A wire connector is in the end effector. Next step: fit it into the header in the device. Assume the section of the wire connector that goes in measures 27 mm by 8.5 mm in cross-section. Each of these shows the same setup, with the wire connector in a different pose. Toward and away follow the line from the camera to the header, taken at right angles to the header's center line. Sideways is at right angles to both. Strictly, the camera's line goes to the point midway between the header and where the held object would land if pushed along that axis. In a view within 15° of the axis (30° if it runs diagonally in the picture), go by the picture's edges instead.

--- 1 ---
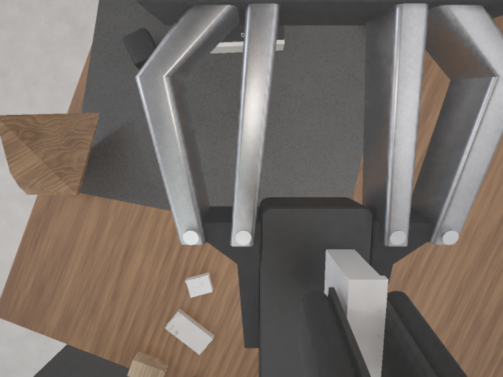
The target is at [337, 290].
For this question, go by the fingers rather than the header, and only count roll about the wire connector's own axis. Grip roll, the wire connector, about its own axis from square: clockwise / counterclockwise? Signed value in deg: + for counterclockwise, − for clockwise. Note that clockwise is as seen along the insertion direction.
0
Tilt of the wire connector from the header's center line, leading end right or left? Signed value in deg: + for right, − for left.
0
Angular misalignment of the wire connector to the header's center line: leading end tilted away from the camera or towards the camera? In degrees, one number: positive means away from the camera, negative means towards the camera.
0
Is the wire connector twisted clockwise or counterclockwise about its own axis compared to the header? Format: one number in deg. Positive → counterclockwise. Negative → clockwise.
0
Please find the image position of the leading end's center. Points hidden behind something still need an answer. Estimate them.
[337, 290]
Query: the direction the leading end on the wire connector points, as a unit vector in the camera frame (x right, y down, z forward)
[0.00, -0.15, 0.99]

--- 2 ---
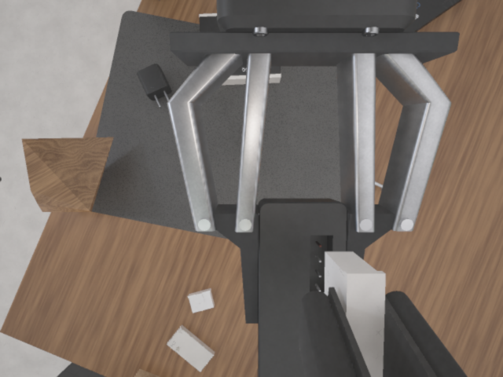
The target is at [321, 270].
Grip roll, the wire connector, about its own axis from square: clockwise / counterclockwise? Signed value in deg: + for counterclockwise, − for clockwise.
0
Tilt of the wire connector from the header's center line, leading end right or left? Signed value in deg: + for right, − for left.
0
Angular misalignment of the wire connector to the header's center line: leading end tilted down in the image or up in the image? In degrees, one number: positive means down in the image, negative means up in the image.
0
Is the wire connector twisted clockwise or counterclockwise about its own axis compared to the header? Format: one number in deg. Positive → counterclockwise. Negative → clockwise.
0
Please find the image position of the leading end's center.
[337, 293]
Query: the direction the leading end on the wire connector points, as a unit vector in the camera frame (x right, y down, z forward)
[0.00, -0.06, 1.00]

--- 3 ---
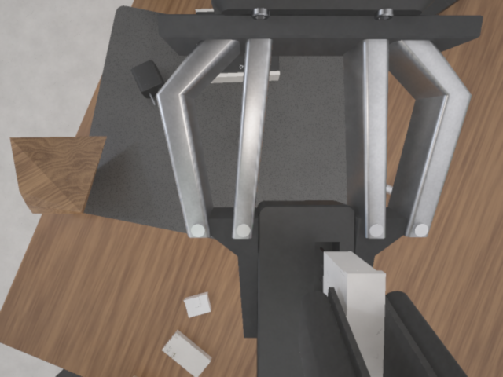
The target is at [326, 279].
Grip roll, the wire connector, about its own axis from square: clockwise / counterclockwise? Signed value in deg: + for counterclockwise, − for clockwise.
0
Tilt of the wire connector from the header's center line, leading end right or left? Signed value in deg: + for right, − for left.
-1
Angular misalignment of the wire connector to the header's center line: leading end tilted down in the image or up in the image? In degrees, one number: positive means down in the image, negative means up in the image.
0
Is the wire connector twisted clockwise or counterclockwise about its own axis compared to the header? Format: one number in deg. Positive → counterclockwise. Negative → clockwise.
0
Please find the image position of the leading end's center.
[336, 293]
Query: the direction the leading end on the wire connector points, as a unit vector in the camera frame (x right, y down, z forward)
[-0.02, -0.06, 1.00]

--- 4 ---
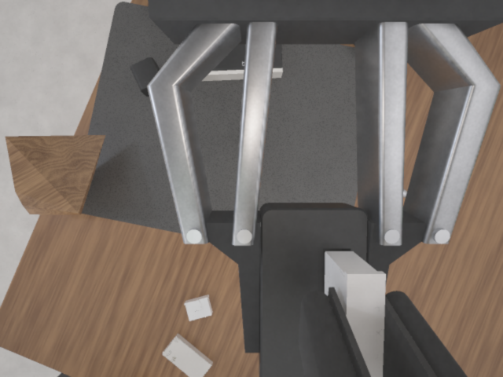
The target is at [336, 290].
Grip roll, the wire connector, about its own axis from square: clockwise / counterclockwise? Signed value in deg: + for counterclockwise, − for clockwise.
0
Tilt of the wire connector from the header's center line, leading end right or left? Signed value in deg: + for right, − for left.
0
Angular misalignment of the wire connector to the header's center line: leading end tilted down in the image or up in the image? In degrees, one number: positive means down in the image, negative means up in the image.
0
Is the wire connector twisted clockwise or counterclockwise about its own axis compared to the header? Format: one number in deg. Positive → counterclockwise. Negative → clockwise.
0
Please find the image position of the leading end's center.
[337, 293]
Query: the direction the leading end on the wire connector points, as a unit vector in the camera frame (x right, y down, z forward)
[0.00, -0.07, 1.00]

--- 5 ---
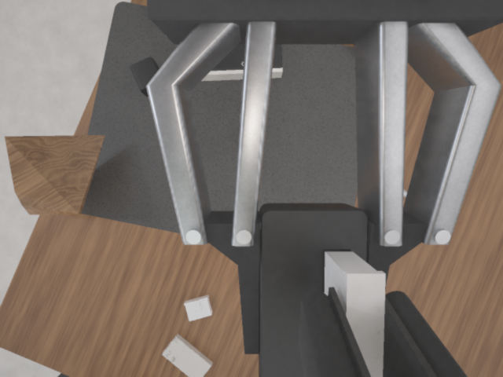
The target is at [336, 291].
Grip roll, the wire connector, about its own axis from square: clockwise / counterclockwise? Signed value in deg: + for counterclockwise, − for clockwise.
0
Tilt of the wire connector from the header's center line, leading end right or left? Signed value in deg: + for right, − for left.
0
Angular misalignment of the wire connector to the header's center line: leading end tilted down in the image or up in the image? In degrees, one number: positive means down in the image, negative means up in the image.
0
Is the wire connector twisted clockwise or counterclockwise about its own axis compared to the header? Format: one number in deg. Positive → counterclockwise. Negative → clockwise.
0
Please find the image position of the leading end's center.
[337, 293]
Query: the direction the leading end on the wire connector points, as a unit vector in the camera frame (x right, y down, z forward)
[0.00, -0.06, 1.00]

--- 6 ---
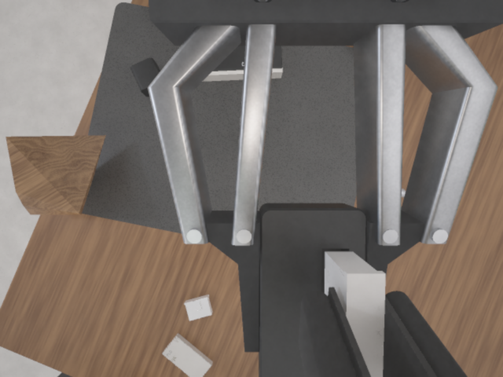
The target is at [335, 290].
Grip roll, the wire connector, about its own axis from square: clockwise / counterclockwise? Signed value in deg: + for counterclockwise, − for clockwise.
0
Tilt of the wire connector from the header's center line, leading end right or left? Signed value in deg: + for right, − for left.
0
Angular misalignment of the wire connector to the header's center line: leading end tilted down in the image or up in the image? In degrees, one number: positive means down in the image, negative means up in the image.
0
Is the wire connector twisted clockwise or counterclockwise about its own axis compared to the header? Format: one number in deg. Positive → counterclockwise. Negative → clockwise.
0
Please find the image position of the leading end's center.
[337, 293]
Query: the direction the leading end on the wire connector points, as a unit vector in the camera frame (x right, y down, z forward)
[0.00, -0.06, 1.00]

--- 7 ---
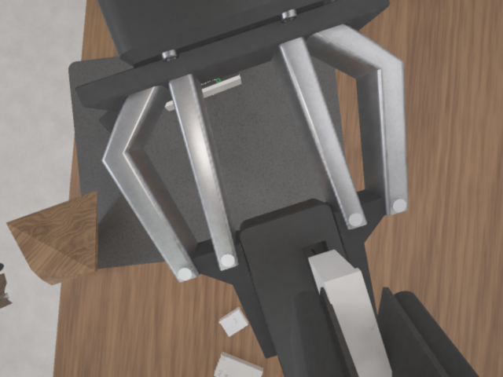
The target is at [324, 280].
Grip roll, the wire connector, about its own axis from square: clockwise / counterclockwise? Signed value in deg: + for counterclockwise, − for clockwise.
18
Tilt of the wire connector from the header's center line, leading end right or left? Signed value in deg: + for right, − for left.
0
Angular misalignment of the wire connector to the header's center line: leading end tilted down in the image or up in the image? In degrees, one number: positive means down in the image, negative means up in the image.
0
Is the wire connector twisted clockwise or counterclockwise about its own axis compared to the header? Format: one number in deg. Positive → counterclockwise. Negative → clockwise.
0
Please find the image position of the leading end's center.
[333, 293]
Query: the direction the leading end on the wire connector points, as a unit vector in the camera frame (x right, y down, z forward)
[0.00, -0.06, 1.00]

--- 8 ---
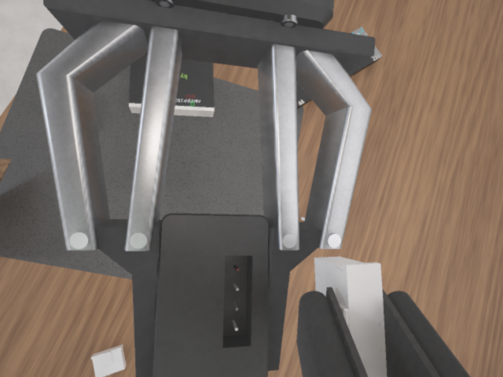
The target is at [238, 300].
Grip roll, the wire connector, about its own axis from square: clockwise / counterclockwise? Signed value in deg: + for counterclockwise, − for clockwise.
1
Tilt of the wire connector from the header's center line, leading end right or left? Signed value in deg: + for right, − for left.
3
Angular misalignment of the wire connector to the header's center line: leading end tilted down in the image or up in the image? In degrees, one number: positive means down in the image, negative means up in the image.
1
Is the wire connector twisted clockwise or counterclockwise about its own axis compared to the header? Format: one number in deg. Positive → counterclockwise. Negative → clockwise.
2
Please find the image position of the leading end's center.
[328, 301]
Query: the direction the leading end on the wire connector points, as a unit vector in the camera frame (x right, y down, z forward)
[-0.16, 0.11, 0.98]
